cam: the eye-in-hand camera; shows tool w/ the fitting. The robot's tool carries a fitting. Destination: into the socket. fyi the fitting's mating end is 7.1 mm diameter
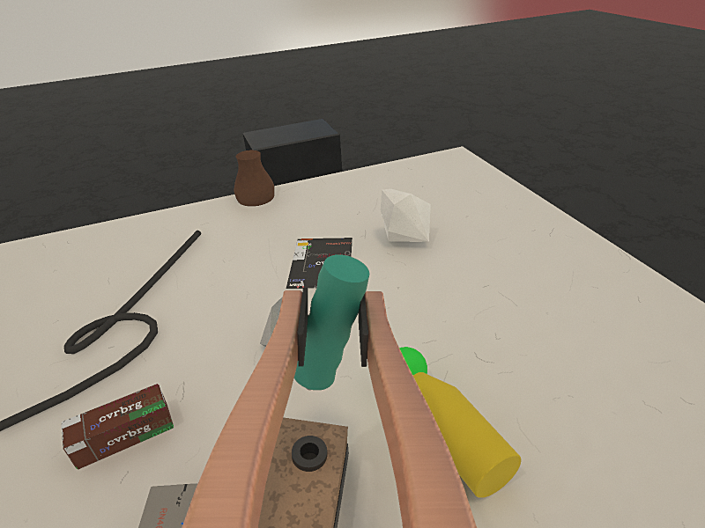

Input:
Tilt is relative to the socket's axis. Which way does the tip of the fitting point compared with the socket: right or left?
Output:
Left
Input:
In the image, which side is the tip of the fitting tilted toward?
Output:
Left
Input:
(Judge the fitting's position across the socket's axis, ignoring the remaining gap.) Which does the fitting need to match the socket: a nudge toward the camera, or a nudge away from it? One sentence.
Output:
It needs a nudge toward the camera.
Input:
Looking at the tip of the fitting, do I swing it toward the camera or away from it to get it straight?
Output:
Away
